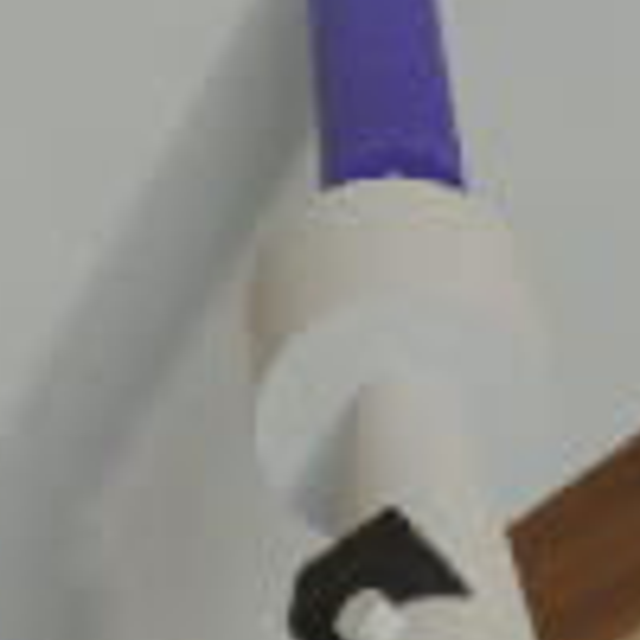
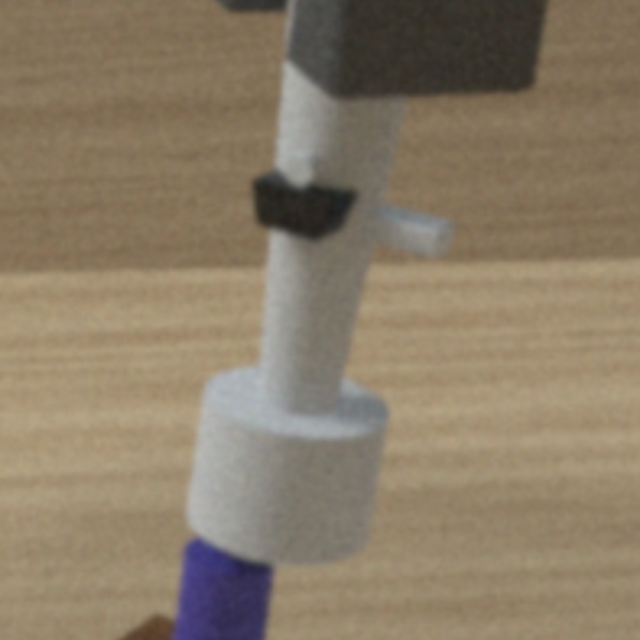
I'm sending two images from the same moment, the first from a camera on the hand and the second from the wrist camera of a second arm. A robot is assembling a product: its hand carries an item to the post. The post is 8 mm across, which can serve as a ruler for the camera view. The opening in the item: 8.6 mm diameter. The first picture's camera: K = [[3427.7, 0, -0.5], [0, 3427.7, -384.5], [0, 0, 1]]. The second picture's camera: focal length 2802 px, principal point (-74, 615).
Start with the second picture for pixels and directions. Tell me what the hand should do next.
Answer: Move the item 4 mm left and 1 mm towards the camera. Then push it straight on.
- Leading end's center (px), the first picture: (389, 300)
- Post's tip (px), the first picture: (396, 215)
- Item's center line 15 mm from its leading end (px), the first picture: (412, 461)
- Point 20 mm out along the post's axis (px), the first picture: (418, 414)
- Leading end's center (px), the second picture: (277, 527)
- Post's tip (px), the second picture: (230, 553)
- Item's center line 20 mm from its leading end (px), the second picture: (311, 310)
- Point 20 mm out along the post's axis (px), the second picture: (257, 340)
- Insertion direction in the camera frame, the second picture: [-0.06, 0.88, 0.48]
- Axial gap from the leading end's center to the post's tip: 2 mm
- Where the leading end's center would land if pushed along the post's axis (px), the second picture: (273, 553)
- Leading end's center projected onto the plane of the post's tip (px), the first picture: (387, 277)
